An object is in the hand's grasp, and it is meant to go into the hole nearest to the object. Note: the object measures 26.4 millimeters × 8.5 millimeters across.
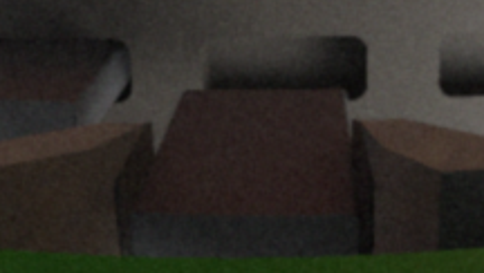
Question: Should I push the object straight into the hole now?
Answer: Not yet. Tilt the object's rear end 3° nearer to the camera, pivoting on its leading end. Move the object 3 mm to the right and 2 mm nearer to the camera. Then push it straight in.
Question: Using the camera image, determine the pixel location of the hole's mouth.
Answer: (284, 70)
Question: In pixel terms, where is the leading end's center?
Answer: (264, 113)
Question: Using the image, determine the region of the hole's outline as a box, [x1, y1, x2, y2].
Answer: [200, 35, 367, 103]
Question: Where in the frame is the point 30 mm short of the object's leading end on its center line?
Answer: (250, 207)
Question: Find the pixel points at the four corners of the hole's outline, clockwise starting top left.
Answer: (200, 37), (367, 35), (367, 100), (203, 103)
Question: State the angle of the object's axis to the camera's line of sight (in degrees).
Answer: 23°
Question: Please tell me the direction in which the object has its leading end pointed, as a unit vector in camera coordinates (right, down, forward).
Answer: [0.02, -0.21, 0.98]
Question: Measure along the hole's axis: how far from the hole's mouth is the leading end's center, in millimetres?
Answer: 18 mm
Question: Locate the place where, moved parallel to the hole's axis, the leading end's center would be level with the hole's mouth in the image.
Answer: (268, 80)
